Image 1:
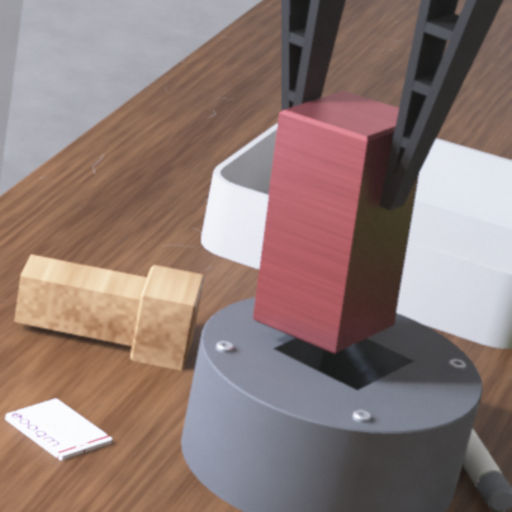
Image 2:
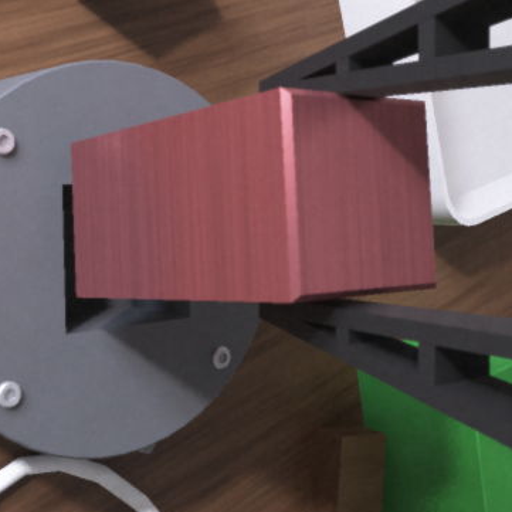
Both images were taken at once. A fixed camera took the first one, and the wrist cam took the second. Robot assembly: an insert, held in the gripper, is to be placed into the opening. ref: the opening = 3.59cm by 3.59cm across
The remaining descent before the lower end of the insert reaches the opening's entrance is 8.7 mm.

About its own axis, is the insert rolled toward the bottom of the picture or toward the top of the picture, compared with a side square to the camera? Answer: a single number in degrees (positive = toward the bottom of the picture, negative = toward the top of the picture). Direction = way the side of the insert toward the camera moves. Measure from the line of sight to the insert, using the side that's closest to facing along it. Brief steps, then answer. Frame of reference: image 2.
Across its leading end, its midline runs from [135, 151] to [140, 286]
Square to the camera, that would run from [130, 151] to [145, 286]
So it's rolled about 4° toward the top of the picture
So: -4
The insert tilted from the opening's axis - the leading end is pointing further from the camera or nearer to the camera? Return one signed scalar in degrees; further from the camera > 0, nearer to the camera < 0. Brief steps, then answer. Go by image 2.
If it were straight, the insert would be seen about 31° from end-on
It's seen about 31° from end-on
Its rear end leans 31 - 31 = 0°
So: 0
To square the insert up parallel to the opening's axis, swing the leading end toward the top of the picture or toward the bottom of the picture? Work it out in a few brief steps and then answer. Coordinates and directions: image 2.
Leading end at [138, 218]
50 mm back along its center line: [266, 204]
If it were straight, that would be at [268, 224]
The difference has a component of 19.3 px toward the top of the picture
At about 5.02 px/mm, that's 19.3 / 5.02 = 3.8 mm
Its rear end leans asin(3.8 / 50) = 4° that way, so its leading end points toward the bottom of the picture
So: Up
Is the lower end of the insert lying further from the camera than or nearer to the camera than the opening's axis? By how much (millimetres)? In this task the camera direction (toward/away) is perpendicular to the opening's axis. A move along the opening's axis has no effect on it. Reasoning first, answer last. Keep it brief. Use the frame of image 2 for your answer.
Image 2: leading end at [138, 218], opening at [129, 254]
Image 1: leading end at [323, 324], opening at [343, 354]
Let g be the gap along the axis, d the offset away from image 2's camera, and s the offset downward in image 2
s ≈ -8.9 mm
In image 2 it looks 1.1 mm out along the axis: 0.51 g + 0.86 d + 0.03 s = 1.1
In image 1 it looks 8.8 mm out along the axis: 0.89 g + 0.37 d - 0.26 s = 8.8
Solving: g = 8.8 mm, d = -3.6 mm
So: Nearer, 3.6 mm
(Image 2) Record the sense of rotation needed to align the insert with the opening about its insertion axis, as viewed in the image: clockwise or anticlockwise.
anticlockwise
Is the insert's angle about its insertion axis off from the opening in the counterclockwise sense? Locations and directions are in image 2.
No.
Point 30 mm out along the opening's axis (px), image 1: [361, 279]
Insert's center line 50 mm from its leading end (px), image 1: [342, 192]
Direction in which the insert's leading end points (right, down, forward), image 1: [-0.03, 0.89, 0.46]
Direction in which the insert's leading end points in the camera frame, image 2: [-0.62, 0.08, 0.78]
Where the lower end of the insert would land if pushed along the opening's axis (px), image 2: [119, 218]
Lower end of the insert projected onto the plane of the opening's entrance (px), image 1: [318, 346]
